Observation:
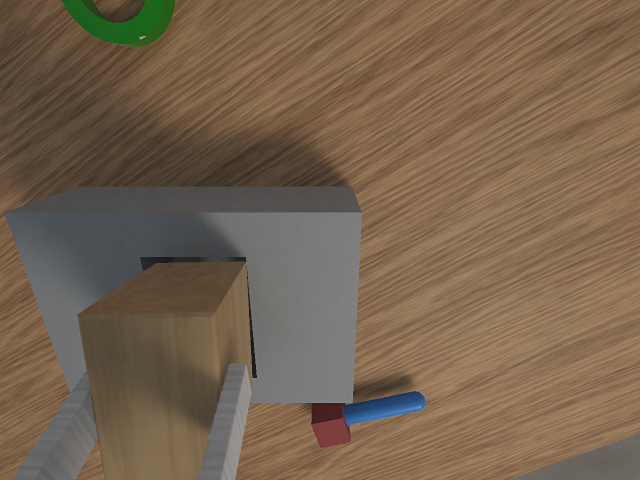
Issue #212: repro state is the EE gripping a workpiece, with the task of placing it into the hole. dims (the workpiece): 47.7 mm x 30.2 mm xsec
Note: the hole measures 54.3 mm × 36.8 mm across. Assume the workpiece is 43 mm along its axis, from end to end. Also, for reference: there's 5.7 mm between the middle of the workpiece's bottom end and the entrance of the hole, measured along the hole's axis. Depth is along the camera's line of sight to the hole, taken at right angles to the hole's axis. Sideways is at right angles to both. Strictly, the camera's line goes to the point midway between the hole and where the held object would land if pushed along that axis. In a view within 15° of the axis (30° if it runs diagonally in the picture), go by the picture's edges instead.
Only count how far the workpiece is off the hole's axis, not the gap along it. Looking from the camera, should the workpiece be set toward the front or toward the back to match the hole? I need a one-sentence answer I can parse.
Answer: It should be set toward the back.
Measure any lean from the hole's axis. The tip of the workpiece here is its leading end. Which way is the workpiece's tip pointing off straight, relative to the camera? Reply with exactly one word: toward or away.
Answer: away
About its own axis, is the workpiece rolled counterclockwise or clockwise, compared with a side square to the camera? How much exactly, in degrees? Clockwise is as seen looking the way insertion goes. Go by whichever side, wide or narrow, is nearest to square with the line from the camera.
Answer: counterclockwise, 32.5°
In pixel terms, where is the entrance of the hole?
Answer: [203, 322]
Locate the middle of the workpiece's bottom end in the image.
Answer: [207, 325]
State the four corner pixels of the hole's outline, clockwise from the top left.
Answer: [139, 256], [245, 256], [256, 377], [166, 377]
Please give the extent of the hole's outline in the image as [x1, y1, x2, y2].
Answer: [139, 256, 256, 377]
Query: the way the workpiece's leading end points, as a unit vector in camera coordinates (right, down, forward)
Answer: [-0.05, -0.21, 0.98]
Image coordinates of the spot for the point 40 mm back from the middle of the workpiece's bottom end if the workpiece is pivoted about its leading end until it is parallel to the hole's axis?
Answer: [157, 424]
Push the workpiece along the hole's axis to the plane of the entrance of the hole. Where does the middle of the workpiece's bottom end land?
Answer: [212, 316]
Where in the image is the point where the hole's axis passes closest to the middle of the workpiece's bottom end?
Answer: [198, 331]
